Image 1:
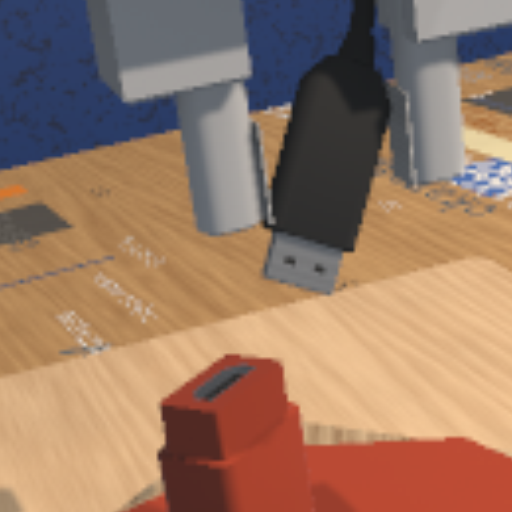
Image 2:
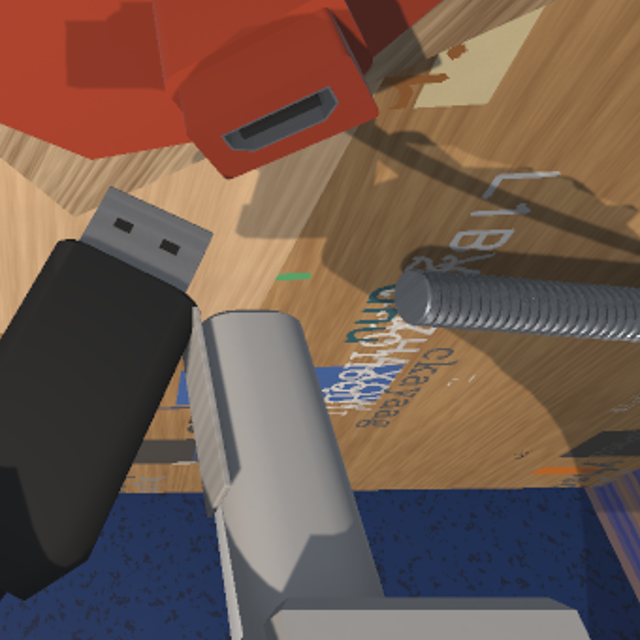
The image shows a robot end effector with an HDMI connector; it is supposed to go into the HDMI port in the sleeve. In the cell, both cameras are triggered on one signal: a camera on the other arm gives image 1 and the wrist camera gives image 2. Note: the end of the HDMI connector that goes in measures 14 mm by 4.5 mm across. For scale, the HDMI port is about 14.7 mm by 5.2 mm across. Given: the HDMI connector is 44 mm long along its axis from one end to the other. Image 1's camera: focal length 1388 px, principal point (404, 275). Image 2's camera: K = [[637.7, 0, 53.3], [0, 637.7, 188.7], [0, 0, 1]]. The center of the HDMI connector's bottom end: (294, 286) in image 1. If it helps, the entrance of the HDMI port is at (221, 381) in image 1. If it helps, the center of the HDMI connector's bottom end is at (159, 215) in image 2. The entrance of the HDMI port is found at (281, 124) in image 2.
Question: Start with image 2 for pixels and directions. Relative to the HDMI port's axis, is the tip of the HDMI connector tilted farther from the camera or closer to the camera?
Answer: Closer

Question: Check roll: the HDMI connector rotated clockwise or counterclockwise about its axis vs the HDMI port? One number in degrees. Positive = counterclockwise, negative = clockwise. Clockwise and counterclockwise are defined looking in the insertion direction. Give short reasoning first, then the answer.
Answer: Across its tip, its midline runs from (110, 192) to (211, 239)
Matched to the HDMI port, that would run from (119, 211) to (205, 219)
So it's rolled about 38° clockwise
Answer: -38

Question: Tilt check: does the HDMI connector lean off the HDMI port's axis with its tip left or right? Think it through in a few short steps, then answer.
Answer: Tip at (159, 215)
30 mm back along its center line: (43, 436)
If it were straight, that would be at (189, 462)
The difference has a component of 147.0 px left
At about 9.44 px/mm, that's 147.0 / 9.44 = 15.6 mm
Its tail end leans asin(15.6 / 30) = 31° that way, so its tip points right
Answer: Right

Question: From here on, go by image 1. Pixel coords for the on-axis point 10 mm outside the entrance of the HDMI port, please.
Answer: (213, 332)

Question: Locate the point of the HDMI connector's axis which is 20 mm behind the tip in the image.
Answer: (321, 184)

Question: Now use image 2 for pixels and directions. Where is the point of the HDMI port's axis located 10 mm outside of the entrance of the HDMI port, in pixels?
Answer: (298, 179)

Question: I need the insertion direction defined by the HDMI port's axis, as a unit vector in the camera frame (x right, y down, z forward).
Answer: [0.01, -0.77, 0.63]

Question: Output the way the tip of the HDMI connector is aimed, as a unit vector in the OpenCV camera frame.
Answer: [0.49, -0.79, 0.38]

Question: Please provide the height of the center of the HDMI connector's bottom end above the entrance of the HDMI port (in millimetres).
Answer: 13.9

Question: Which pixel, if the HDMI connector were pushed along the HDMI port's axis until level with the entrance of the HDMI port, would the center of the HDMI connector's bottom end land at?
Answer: (150, 136)

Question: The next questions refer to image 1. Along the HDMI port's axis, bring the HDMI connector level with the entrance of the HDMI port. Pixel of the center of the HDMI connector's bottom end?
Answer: (304, 352)
